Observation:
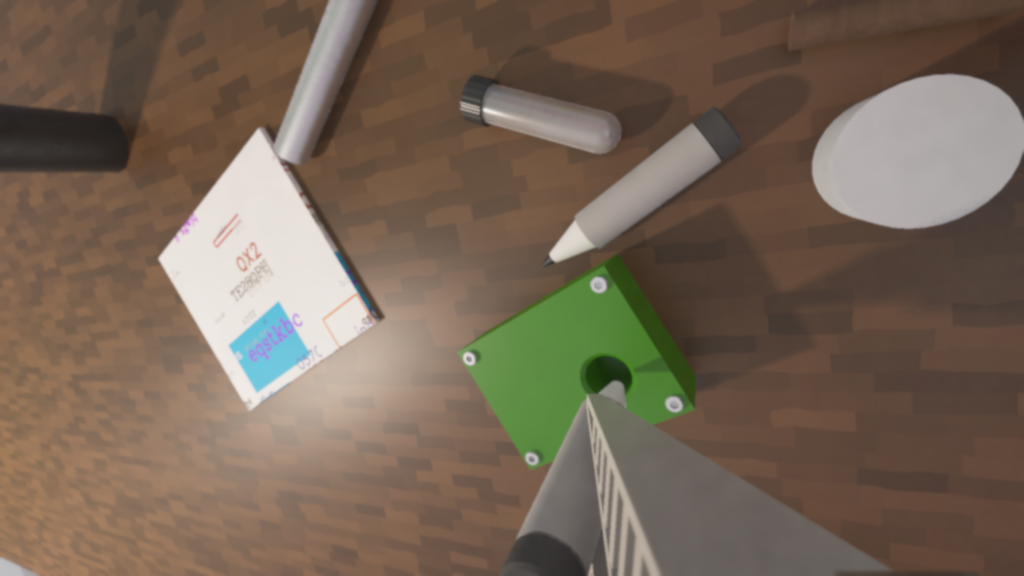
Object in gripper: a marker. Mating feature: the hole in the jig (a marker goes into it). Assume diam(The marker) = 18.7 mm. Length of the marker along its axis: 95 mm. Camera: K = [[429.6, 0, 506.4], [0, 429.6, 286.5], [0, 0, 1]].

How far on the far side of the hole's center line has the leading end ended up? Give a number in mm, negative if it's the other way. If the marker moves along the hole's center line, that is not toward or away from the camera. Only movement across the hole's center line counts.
-5.0
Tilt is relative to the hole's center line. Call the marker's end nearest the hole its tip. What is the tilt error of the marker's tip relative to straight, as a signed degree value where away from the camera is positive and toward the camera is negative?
-7°
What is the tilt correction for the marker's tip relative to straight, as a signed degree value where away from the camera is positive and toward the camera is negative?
+7°
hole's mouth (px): (607,379)
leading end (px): (620,378)
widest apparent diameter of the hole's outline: 49 px
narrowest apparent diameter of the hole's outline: 42 px
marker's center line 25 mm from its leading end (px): (606,414)
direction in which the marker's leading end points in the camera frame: [0.42, -0.34, 0.84]
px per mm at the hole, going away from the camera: 2.1
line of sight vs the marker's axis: 34 degrees
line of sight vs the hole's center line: 28 degrees
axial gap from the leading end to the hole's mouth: 3.9 mm
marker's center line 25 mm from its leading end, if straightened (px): (608,407)
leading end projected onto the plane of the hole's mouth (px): (621,374)
